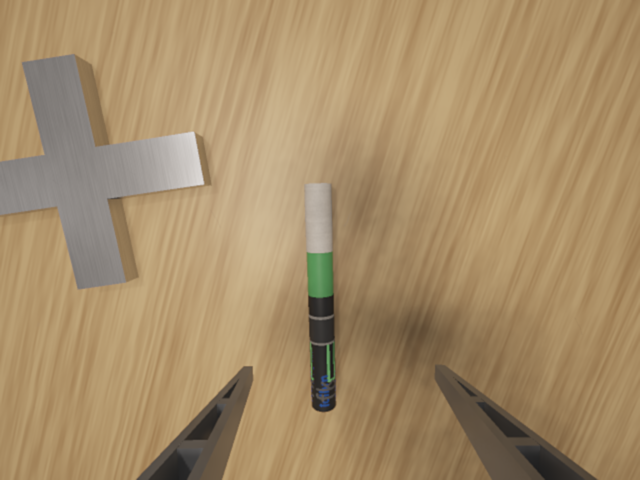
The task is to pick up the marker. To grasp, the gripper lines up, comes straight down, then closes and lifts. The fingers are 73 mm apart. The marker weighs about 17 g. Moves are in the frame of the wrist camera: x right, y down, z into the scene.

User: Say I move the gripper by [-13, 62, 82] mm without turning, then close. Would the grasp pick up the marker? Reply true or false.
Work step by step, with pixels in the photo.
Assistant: Open fingertips: [259, 416] and [371, 415]
Their height above the table: 6 mm
Way in: clear.
Between the pads: nothing. They close 7 mm to the side of it.
Answer: false

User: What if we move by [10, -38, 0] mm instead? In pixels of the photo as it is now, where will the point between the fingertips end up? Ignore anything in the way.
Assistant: [369, 278]

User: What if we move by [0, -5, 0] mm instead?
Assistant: [344, 361]

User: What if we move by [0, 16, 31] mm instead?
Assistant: [339, 379]

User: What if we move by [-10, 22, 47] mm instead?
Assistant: [320, 376]
